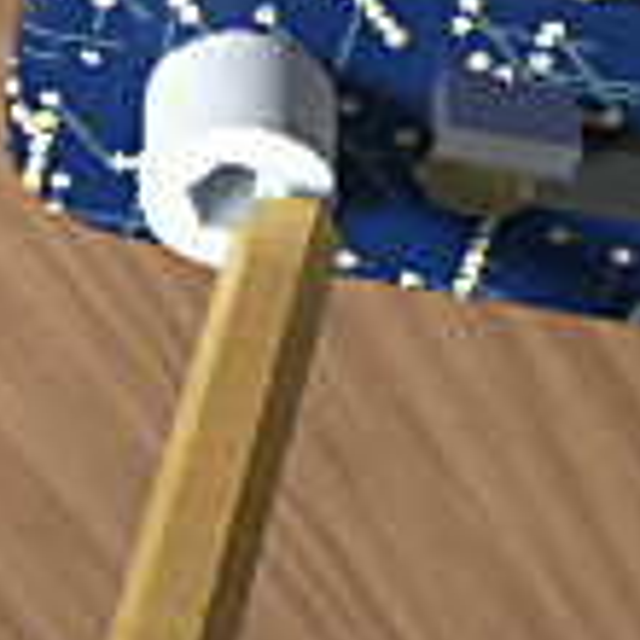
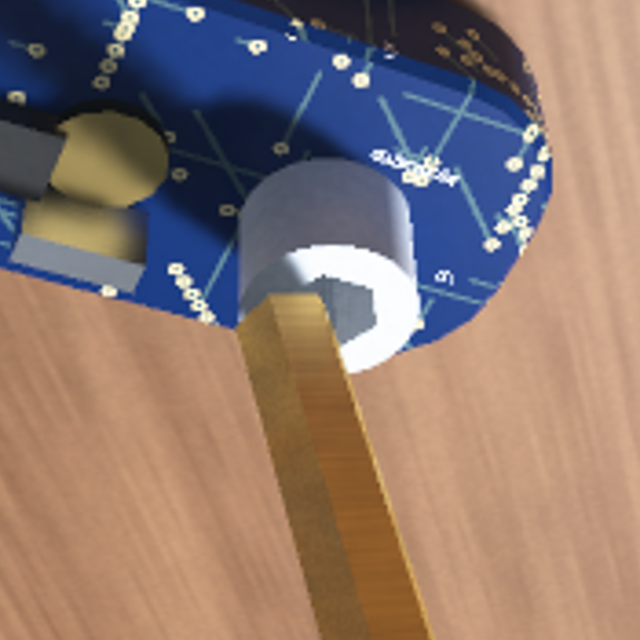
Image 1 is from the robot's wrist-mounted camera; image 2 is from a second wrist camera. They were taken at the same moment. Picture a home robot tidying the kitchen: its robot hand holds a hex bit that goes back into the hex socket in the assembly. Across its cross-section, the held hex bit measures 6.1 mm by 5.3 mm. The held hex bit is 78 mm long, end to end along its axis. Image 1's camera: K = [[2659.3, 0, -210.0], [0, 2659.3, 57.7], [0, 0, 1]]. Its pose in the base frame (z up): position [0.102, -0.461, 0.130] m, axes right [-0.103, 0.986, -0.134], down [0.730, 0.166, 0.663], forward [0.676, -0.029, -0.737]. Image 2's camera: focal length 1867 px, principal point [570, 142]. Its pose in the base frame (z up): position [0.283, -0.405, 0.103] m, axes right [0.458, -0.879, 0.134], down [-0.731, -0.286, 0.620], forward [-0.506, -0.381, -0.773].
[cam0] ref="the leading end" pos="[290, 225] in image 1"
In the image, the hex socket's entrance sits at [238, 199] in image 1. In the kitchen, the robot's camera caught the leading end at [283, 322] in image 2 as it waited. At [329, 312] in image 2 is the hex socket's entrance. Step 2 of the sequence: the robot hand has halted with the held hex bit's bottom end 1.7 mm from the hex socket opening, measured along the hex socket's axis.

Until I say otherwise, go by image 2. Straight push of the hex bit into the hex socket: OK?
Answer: No. Tilt the hex bit's tail end 11° left and 2° toward the camera, pivoting on its leading end. Twist it 10° clockwise, as seen from its tail end. Move the hex bit 0.28 cm right and 0.10 cm away from the camera. Then slide it straight in.
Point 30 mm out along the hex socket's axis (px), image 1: [232, 624]
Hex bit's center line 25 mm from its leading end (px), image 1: [194, 564]
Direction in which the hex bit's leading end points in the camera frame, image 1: [0.33, -0.65, 0.69]
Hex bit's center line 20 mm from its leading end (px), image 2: [362, 584]
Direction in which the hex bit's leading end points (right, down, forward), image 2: [-0.32, -0.63, 0.71]
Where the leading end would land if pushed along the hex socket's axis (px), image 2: [282, 303]
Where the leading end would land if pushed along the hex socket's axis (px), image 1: [290, 205]
